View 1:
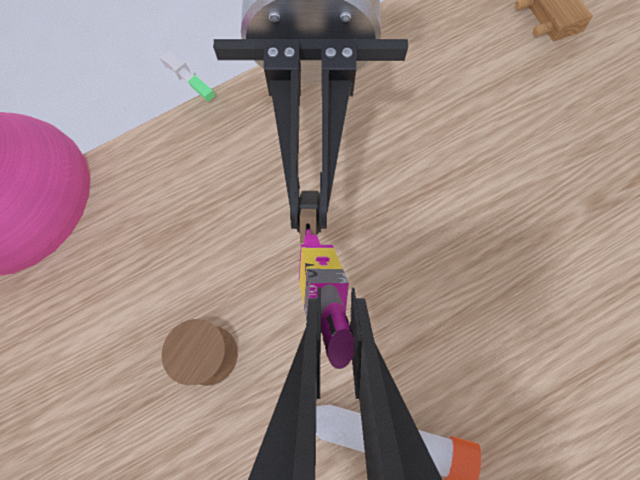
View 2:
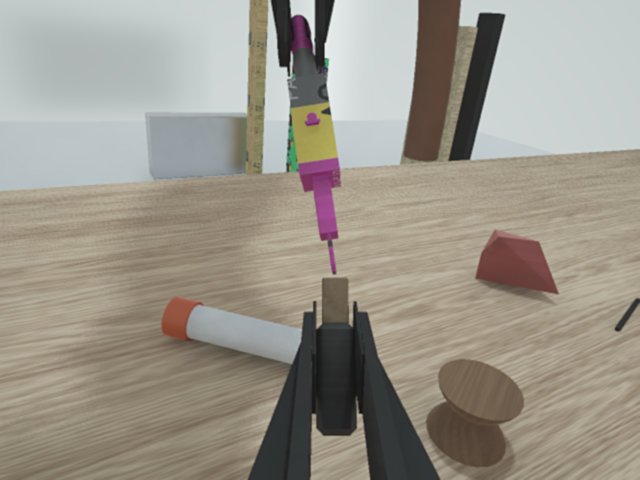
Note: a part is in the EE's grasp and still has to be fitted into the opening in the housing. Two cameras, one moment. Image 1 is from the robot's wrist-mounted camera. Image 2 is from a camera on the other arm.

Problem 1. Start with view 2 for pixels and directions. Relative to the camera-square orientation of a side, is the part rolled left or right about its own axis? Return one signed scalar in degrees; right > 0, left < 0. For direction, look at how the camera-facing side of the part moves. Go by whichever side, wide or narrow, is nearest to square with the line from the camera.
-1
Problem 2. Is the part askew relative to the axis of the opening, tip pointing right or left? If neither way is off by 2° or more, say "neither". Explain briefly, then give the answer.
Tip at x=334, y=273
50 mm back along its center line: x=312, y=116
If it were straight, that would be at x=332, y=118
The difference has a component of 20.8 px left
At about 3.18 px/mm, that's 20.8 / 3.18 = 6.5 mm
Its back end leans asin(6.5 / 50) = 7° that way, so its tip points right
=> right
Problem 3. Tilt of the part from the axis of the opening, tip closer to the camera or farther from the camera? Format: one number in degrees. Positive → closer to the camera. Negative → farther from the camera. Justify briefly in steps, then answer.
Tip at x=334, y=273
50 mm back along its center line: x=312, y=116
If it were straight, that would be at x=332, y=118
The difference has a component of 3.1 px closer to the camera
At about 1.77 px/mm, that's 3.1 / 1.77 = 1.8 mm
Its back end leans asin(1.8 / 50) = 2° that way, so its tip points farther from the camera
=> -2
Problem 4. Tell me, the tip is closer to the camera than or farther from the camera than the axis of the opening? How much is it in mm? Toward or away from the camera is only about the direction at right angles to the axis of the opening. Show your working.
View 2: tip at x=334, y=273, opening at x=334, y=281
View 1: tip at x=307, y=235, opening at x=308, y=230
Let g be the gap along the axis, d the offset away from view 2's camera, and s the offset to the right in view 2
s ≈ 0.0 mm
In view 2 it looks 2.3 mm out along the axis: 0.98 g - 0.19 d = 2.3
In view 1 it looks 2.1 mm out along the axis: 0.36 g + 0.93 d + 0.05 s = 2.1
Solving: g = 2.6 mm, d = 1.3 mm
=> farther, 1.3 mm
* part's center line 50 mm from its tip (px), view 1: x=323, y=288
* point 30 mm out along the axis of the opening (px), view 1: x=305, y=260
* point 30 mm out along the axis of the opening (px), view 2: x=333, y=182
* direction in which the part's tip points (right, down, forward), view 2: [0.13, 0.96, -0.25]
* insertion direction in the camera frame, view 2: [0.00, 0.96, -0.29]
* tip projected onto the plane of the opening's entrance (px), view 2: x=334, y=282
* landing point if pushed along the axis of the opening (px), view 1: x=307, y=233
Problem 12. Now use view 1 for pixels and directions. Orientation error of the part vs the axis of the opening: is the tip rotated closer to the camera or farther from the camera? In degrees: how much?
farther, 2°
